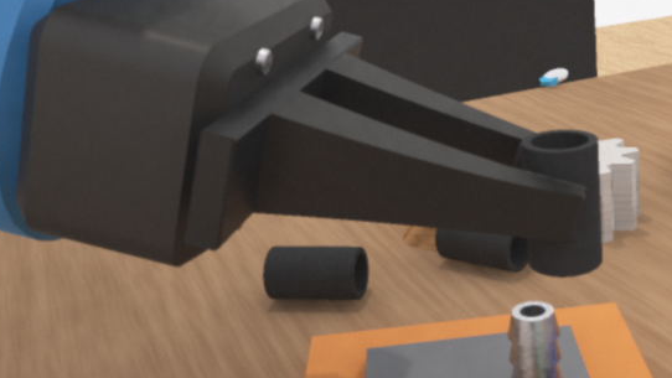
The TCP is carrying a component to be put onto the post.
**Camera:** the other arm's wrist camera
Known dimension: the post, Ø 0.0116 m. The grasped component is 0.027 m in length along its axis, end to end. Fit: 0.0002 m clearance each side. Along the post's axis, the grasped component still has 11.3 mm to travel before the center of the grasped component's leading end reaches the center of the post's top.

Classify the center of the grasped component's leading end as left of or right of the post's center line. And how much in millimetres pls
7.6 mm right
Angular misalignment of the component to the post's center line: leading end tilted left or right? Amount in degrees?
0°
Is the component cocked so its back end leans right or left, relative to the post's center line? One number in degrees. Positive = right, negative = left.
0
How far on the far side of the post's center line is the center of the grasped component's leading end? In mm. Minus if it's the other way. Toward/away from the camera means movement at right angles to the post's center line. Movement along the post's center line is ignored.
-0.7
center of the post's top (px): (532, 311)
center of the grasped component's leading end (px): (565, 262)
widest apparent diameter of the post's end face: 42 px
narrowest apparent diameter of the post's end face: 19 px
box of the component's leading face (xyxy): [528, 247, 602, 277]
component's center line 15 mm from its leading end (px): (562, 195)
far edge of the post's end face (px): (532, 301)
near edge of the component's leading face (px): (567, 277)
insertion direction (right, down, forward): [0.05, 0.96, 0.29]
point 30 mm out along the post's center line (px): (524, 179)
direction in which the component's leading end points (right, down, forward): [0.05, 0.96, 0.29]
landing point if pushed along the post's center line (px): (567, 310)
